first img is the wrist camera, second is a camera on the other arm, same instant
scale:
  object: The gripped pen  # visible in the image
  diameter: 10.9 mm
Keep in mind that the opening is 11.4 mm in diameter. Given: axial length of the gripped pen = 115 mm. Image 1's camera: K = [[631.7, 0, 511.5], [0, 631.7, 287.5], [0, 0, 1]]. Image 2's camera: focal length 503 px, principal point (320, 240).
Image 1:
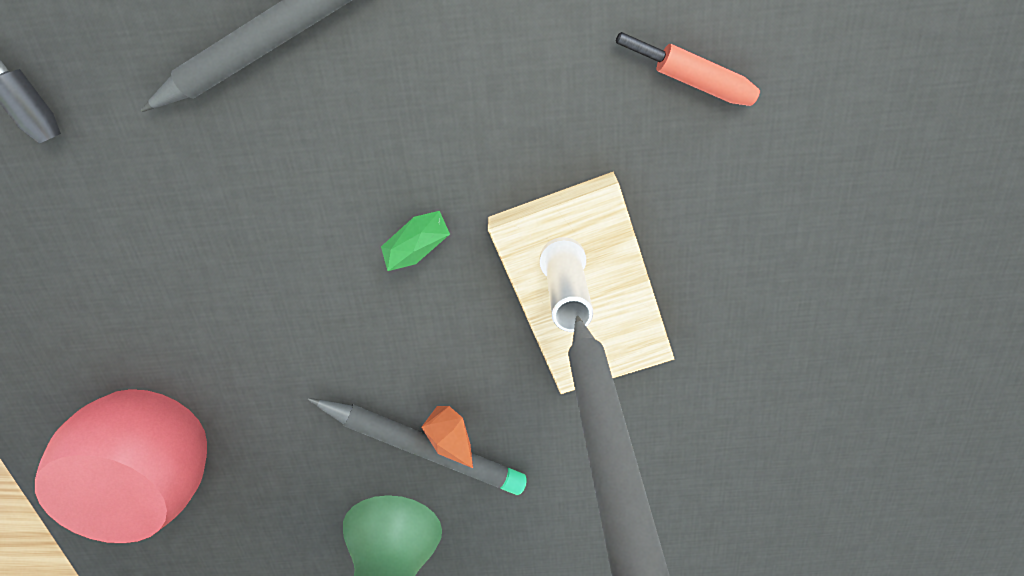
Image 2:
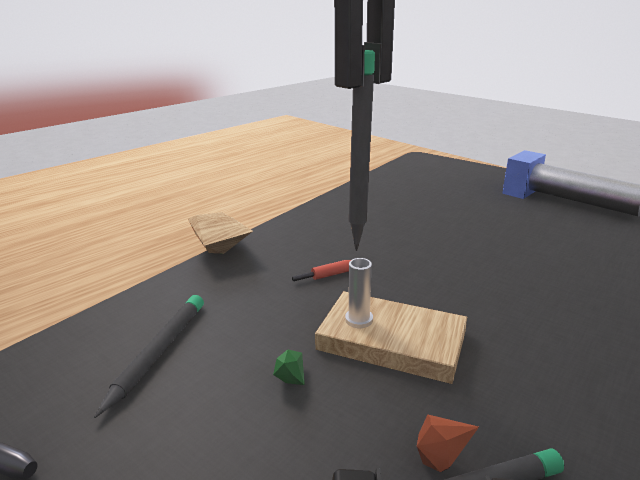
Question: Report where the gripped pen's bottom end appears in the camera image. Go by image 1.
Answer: (577, 317)
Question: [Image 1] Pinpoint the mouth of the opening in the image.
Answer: (572, 315)
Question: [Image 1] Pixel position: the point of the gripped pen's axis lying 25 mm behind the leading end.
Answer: (588, 363)
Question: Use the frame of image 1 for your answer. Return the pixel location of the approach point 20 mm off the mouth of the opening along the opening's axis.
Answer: (578, 349)
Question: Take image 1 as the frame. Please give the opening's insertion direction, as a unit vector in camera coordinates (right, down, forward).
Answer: [-0.01, -0.49, 0.87]
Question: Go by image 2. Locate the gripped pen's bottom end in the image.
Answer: (356, 250)
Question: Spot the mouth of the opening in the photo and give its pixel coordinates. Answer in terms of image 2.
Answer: (360, 263)
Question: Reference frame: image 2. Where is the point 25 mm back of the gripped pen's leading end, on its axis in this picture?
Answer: (358, 212)
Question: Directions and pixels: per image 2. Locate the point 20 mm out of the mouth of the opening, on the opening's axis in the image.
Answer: (361, 233)
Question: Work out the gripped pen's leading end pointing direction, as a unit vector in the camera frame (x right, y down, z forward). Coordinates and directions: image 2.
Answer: [0.00, 0.90, 0.43]
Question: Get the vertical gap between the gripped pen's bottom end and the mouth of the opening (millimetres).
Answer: 7.2
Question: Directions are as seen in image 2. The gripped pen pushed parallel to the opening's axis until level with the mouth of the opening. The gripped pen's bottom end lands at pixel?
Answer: (356, 260)
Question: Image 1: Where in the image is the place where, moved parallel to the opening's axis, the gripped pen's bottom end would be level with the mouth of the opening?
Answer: (575, 305)
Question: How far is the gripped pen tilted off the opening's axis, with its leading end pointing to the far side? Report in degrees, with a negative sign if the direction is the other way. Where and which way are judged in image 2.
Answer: -1
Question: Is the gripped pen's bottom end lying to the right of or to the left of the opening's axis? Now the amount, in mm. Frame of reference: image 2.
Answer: 2.5 mm left
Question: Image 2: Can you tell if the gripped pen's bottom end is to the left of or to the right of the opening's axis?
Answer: left
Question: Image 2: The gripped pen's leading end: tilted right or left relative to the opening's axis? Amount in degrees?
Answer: 1° left
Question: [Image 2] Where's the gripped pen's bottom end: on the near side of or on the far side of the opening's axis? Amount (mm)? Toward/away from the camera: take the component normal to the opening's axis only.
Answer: 3.0 mm to the far side
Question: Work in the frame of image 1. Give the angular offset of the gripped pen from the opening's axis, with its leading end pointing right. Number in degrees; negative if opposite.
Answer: -2
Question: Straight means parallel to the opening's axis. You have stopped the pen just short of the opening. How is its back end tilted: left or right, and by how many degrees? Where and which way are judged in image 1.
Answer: Right, 2°
